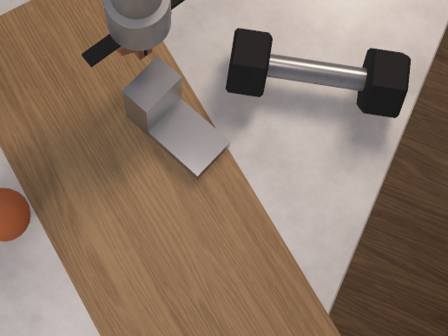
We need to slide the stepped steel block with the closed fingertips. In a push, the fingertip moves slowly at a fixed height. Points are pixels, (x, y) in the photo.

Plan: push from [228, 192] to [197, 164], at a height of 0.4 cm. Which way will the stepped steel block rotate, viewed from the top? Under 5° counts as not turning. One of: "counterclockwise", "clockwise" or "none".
none
